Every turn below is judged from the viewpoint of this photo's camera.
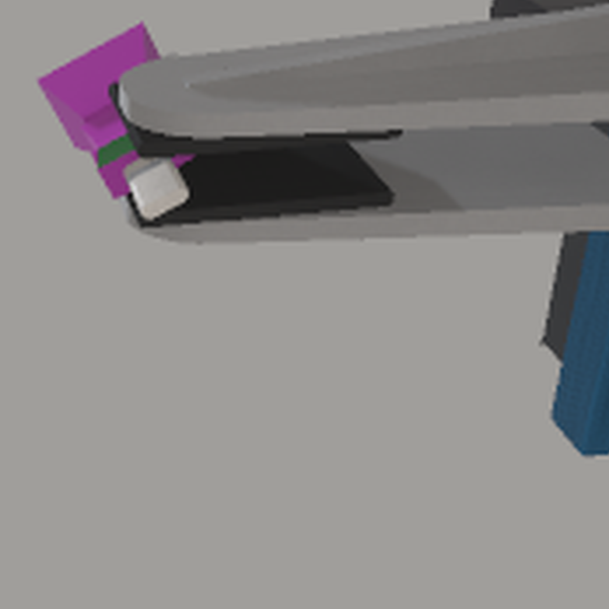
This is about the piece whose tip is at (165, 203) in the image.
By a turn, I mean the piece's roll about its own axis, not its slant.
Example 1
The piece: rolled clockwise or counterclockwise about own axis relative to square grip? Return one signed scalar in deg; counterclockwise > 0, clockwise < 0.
26
